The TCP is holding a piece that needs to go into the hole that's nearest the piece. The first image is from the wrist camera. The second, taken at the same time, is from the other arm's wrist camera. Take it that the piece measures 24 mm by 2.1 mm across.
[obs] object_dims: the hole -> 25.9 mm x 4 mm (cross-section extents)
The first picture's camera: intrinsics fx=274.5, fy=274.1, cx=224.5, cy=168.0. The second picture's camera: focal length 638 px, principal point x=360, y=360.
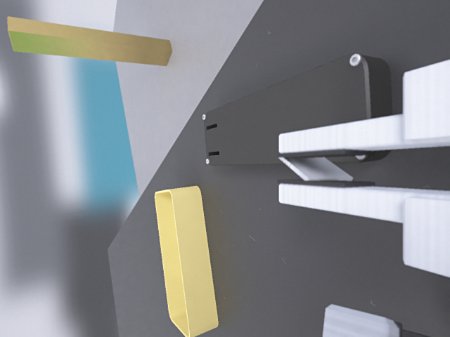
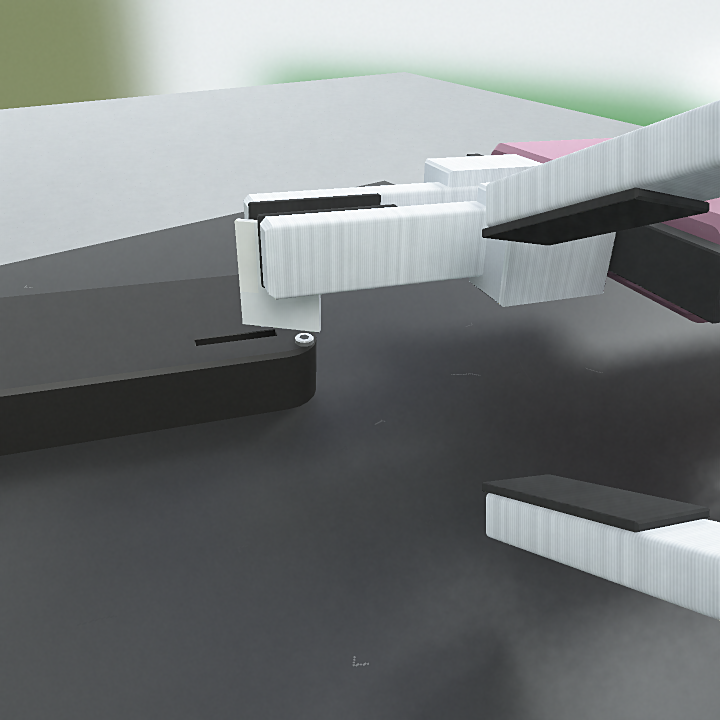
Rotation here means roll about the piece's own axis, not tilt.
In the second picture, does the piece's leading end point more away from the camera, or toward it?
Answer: Away

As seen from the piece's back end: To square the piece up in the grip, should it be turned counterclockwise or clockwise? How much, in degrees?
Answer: Counterclockwise, 31.3 degrees
